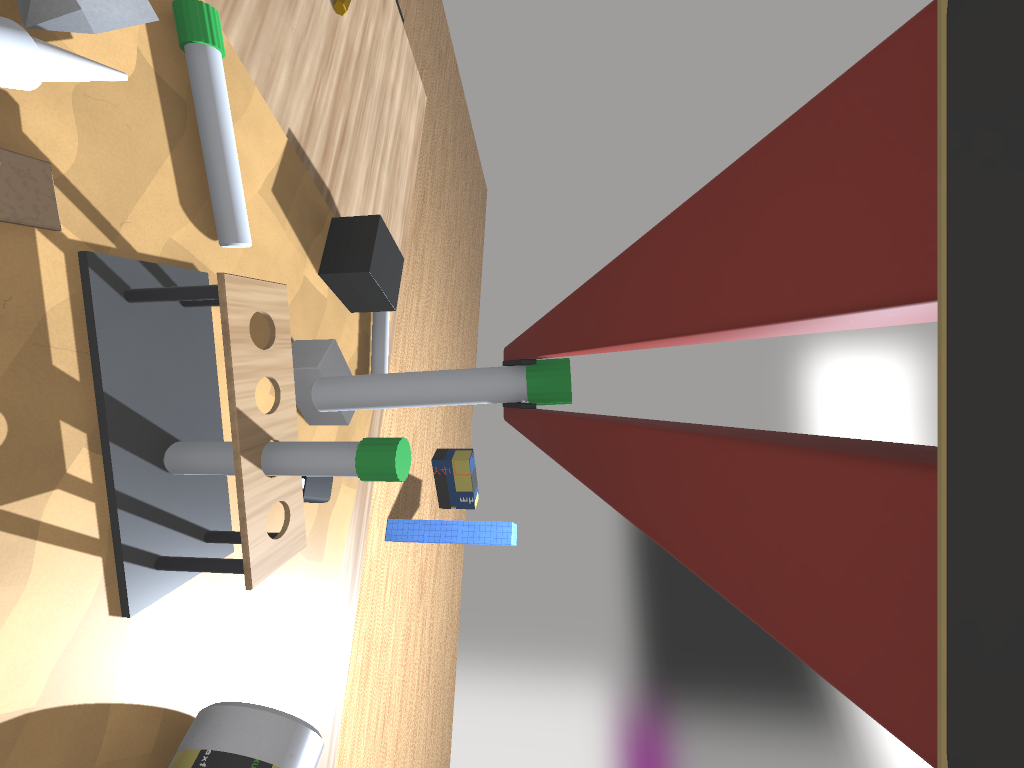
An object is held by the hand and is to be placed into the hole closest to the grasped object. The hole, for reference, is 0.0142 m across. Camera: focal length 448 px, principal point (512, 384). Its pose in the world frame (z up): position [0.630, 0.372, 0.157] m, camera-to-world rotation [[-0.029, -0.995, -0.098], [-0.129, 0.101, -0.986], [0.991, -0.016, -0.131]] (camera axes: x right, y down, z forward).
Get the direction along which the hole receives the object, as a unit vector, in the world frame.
[0.00, 0.00, -1.00]
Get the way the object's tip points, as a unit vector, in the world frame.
[-0.04, 0.02, -1.00]
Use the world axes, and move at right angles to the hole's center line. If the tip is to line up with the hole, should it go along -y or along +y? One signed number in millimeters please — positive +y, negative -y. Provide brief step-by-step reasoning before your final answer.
Move down in the image ≈ 0.0 mm, along [-0.99, 0.12, 0.00]
Move farther from the camera ≈ -0.5 mm, along [-0.12, -0.99, 0.00]
y: 0.0 × 0.12 + -0.5 × -0.99 = 0.5 mm
=> 0.5
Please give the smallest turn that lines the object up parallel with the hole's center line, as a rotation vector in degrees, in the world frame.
[-1, -2, 0]
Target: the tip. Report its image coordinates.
(318, 394)
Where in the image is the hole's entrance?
(268, 395)
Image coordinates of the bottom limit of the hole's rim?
(268, 414)
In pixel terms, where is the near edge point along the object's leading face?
(309, 394)
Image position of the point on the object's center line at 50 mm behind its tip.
(451, 387)
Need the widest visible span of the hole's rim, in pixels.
38 px
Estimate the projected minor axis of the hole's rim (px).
26 px
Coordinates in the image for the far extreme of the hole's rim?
(280, 395)
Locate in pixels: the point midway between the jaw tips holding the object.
(508, 383)
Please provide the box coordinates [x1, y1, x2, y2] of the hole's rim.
[255, 376, 280, 414]
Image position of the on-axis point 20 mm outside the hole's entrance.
(318, 394)
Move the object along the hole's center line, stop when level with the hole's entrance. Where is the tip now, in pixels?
(269, 395)
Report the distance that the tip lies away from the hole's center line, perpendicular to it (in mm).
0.5 mm
